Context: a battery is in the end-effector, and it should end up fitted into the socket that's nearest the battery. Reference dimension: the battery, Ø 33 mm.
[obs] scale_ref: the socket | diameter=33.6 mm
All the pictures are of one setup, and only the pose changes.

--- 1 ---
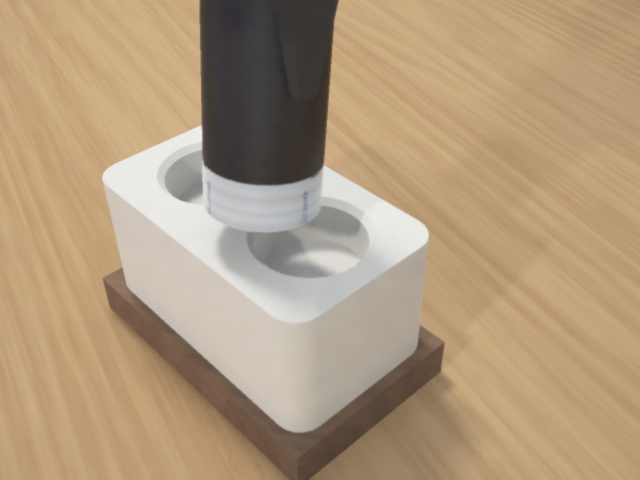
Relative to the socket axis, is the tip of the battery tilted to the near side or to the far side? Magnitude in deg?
Near side, 8°
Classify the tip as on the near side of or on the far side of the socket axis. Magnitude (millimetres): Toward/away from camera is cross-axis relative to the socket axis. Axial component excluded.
Far side, 1.5 mm
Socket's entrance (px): (311, 234)

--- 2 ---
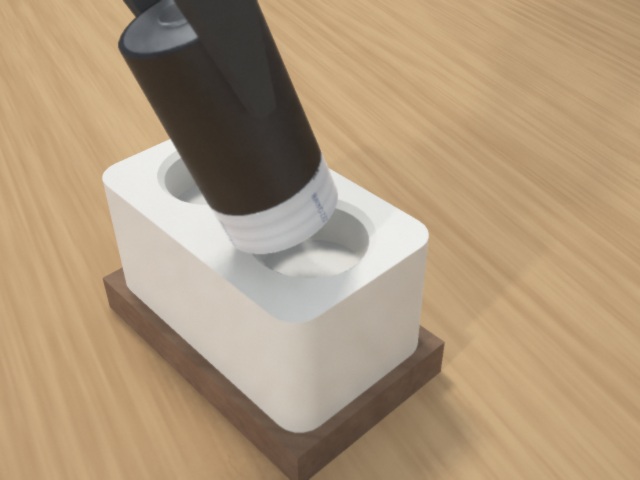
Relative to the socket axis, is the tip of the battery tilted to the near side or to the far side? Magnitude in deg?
Far side, 2°
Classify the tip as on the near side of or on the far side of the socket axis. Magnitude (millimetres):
Near side, 4.3 mm
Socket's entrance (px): (311, 234)

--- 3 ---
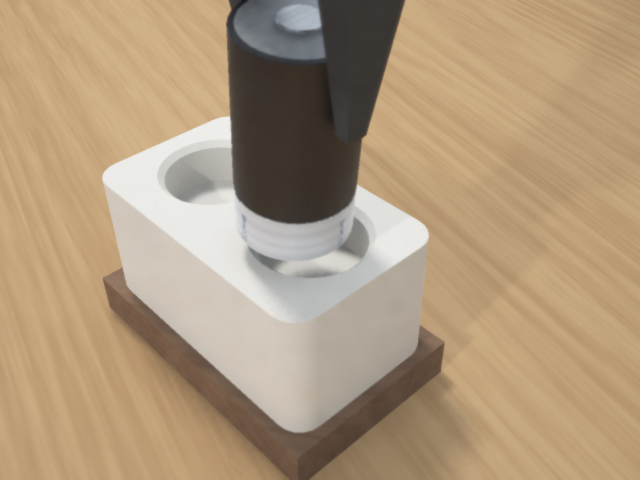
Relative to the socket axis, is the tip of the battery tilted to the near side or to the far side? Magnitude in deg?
Far side, 7°
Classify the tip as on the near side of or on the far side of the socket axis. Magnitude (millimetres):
Near side, 3.0 mm
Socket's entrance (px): (311, 234)

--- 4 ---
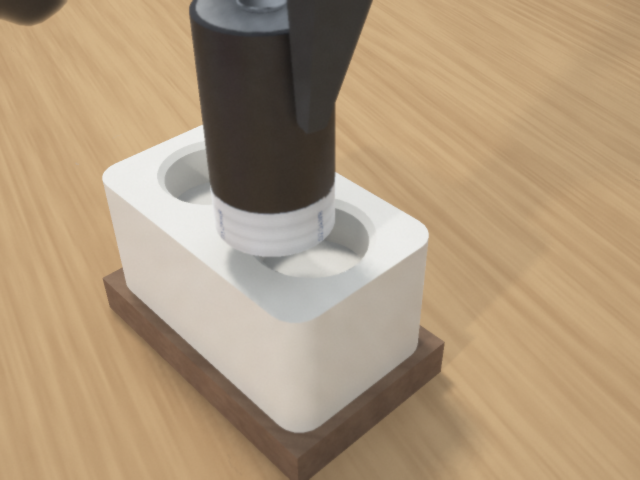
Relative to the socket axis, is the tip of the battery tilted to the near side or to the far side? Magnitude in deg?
0°
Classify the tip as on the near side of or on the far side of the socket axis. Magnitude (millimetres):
Near side, 5.7 mm
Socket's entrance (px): (311, 234)

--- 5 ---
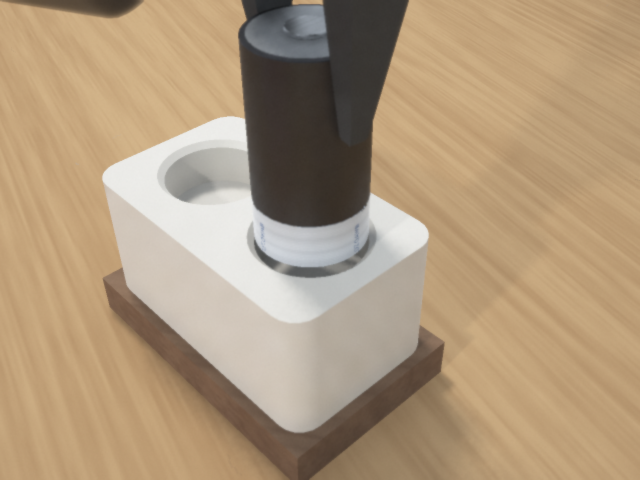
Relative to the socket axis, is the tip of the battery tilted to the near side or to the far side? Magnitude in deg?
0°
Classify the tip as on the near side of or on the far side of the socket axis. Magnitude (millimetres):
0.0 mm
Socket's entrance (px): (311, 234)
